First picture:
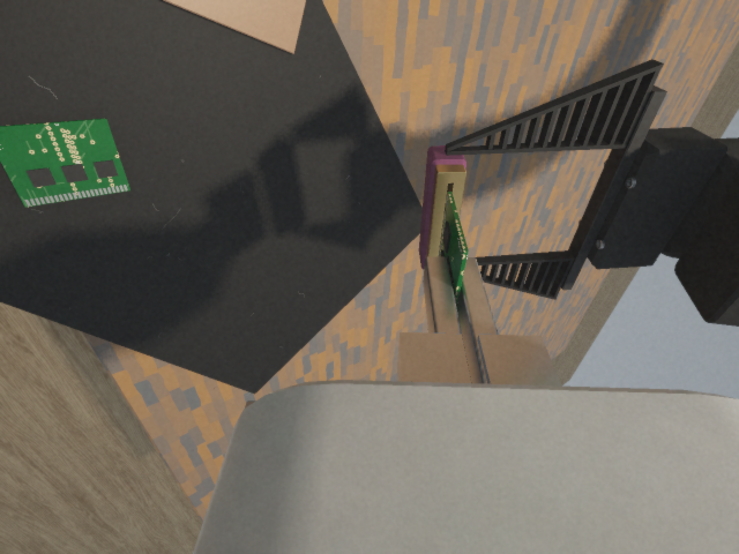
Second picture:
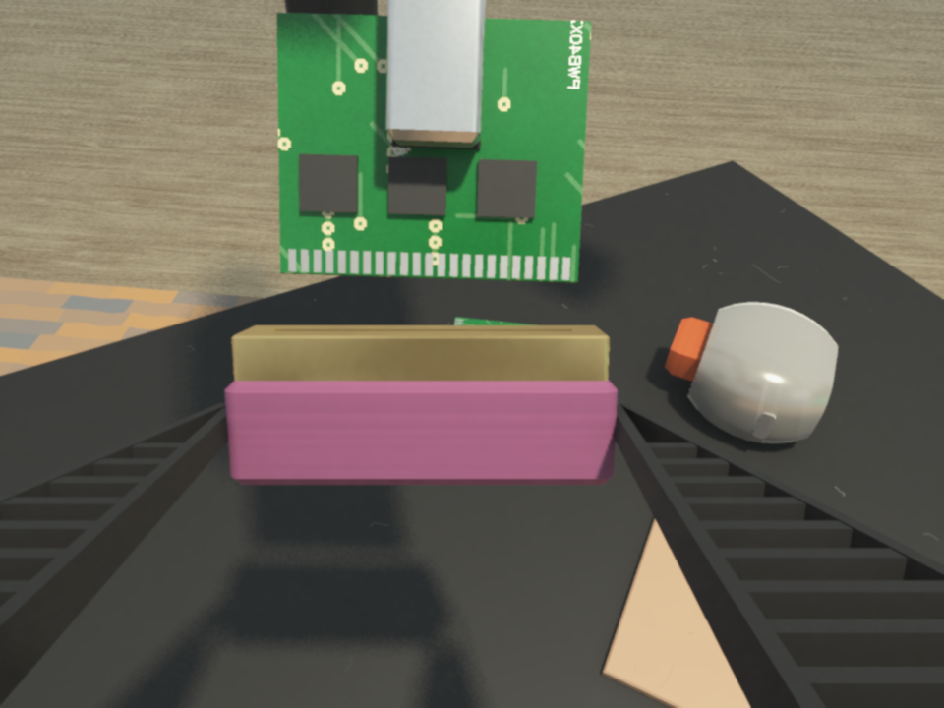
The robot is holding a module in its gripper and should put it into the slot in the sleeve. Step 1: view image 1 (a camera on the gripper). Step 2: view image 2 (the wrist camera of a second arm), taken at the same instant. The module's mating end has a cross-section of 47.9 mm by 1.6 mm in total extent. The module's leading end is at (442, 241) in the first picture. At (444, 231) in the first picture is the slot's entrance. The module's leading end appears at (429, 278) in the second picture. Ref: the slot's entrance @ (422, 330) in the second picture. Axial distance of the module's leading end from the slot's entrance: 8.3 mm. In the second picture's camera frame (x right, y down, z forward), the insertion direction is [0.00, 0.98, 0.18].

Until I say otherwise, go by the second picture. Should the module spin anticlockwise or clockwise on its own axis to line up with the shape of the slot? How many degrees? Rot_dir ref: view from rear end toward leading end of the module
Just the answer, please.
Anticlockwise, 1 degree
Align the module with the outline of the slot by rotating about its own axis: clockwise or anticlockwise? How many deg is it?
Anticlockwise, 1 degree
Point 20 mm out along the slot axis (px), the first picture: (450, 259)
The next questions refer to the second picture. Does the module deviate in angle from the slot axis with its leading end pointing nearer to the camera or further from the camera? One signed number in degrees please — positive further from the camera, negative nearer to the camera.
-1
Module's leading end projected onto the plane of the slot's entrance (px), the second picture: (429, 328)
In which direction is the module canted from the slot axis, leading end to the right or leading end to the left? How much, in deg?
Left, 2 degrees
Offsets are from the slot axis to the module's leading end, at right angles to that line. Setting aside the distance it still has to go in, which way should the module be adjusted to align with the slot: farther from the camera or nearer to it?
Nearer
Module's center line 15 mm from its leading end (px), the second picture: (430, 183)
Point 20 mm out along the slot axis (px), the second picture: (421, 203)
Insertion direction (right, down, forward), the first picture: [0.00, -0.68, 0.74]
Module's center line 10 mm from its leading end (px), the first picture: (445, 254)
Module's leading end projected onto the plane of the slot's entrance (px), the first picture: (439, 230)
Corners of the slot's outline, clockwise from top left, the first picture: (448, 183), (453, 183), (440, 271), (436, 271)
